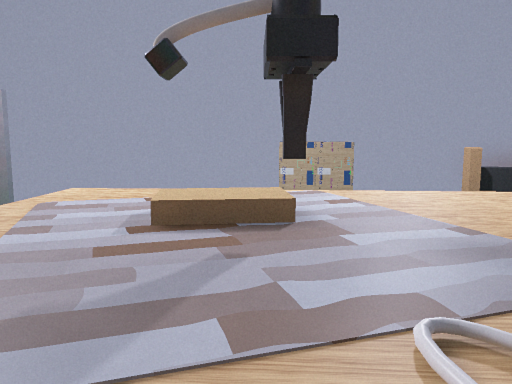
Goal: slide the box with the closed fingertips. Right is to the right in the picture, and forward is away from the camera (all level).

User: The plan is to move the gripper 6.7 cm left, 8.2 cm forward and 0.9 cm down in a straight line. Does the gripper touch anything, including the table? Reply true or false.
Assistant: false
